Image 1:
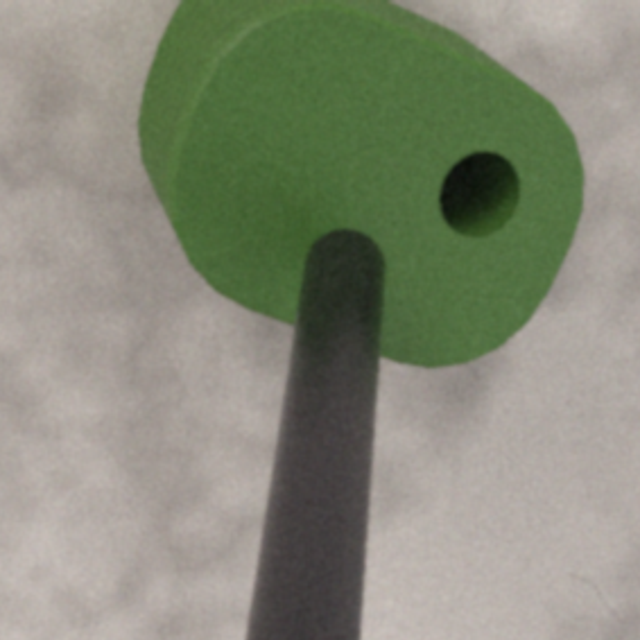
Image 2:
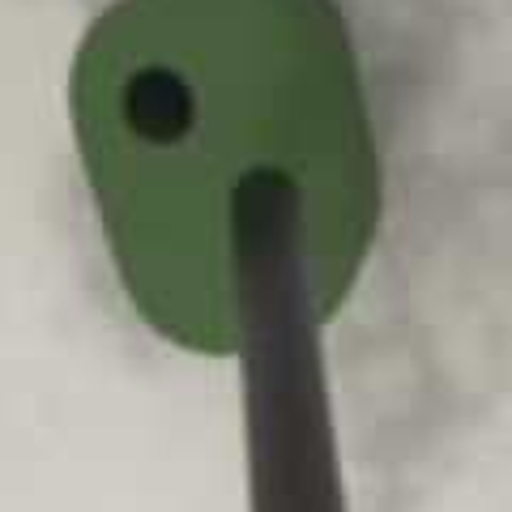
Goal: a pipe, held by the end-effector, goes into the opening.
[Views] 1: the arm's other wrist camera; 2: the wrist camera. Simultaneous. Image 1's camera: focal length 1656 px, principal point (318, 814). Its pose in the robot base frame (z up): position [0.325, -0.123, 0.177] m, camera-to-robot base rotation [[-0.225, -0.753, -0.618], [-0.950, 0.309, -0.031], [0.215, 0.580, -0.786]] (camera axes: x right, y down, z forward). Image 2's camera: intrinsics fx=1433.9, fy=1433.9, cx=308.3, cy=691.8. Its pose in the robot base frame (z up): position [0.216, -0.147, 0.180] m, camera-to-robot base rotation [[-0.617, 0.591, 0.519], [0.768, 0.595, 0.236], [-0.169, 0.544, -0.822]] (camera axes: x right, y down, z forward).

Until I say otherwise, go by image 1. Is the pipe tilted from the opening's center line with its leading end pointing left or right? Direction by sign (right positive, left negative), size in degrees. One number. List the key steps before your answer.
Leading end at (345, 269)
50 mm back along its center line: (311, 563)
If it were straight, that would be at (509, 502)
The difference has a component of 189.1 px left
At about 13.97 px/mm, that's 189.1 / 13.97 = 13.5 mm
Its back end leans asin(13.5 / 50) = 16° that way, so its leading end points right
=> 16
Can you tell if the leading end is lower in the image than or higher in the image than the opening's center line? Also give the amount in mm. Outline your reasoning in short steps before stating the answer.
Leading end at (345, 269), opening at (479, 195)
Gap along the axis ≈ 4.3 mm
Pushed straight in, it lands at (334, 254)
Its miss has a component of 49.9 px down in the image
Scale that way ≈ 10.73 px/mm
Offset = 49.9 / 10.73 = 4.7 mm
=> 4.7 mm lower
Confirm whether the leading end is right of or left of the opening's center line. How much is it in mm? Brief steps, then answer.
Leading end at (345, 269), opening at (479, 195)
Gap along the axis ≈ 4.3 mm
Pushed straight in, it lands at (334, 254)
Its miss has a component of 144.0 px left
Scale that way ≈ 10.24 px/mm
Offset = 144.0 / 10.24 = 14.1 mm
=> 14.1 mm left
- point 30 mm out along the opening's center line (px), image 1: (588, 302)
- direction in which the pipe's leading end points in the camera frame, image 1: [0.06, -0.66, 0.75]
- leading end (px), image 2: (265, 201)
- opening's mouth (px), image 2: (158, 106)
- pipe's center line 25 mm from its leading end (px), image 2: (277, 316)
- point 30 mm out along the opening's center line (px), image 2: (72, 177)
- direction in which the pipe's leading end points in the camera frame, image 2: [-0.07, -0.68, 0.73]
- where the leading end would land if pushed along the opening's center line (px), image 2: (272, 191)
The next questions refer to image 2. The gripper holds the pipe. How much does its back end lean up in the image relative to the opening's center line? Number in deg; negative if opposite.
-9
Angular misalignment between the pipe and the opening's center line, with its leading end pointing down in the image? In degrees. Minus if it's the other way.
-9
